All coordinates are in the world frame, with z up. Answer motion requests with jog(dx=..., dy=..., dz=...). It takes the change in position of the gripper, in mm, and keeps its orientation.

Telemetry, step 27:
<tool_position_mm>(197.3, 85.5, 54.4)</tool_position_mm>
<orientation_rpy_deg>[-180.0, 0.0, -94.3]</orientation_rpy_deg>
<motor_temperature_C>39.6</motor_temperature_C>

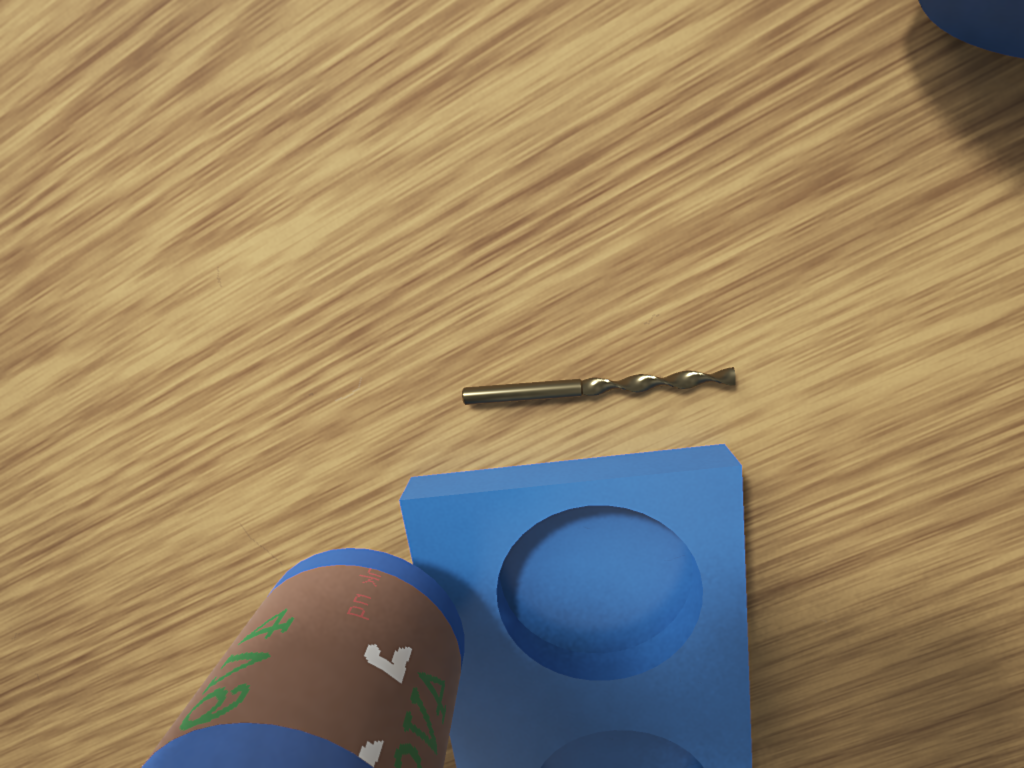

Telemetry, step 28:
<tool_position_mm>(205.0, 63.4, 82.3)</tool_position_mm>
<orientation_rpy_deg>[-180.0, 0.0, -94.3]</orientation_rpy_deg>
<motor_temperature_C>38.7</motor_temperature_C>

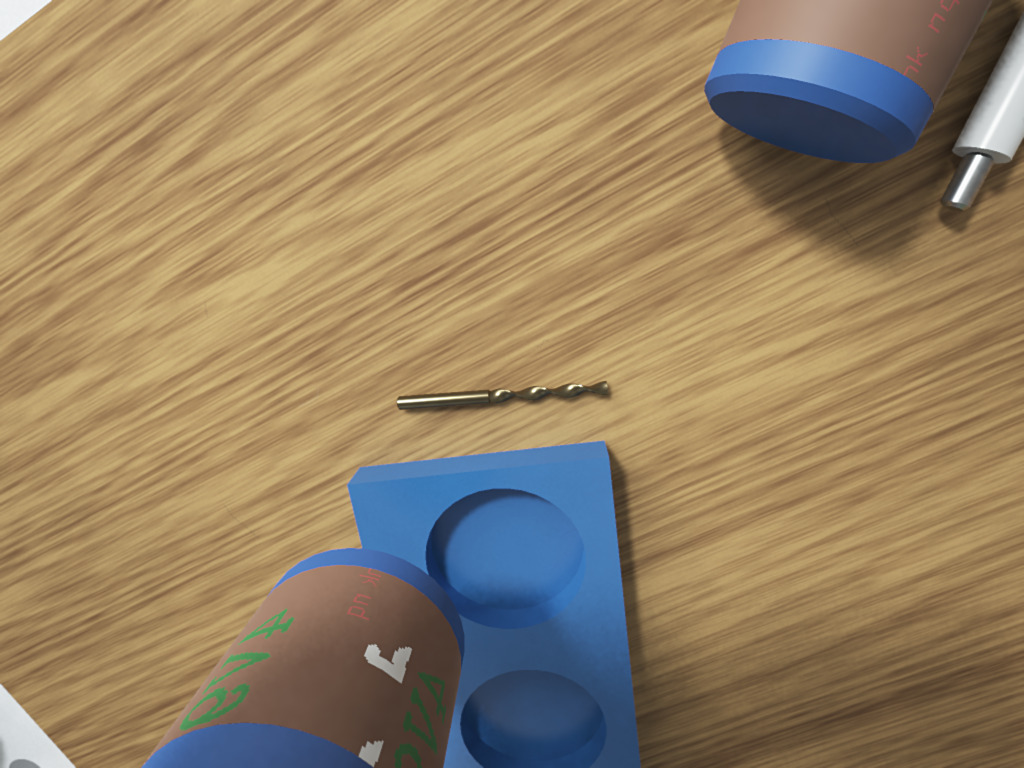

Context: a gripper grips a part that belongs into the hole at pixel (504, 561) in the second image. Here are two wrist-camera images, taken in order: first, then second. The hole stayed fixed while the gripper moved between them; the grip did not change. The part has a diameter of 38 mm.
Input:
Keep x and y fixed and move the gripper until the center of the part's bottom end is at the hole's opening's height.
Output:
jog(dx=0.0, dy=0.0, dz=-38.1)
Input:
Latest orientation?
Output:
[-180.0, 0.0, -94.3]
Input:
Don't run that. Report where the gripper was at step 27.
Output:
(197.3, 85.5, 54.4)
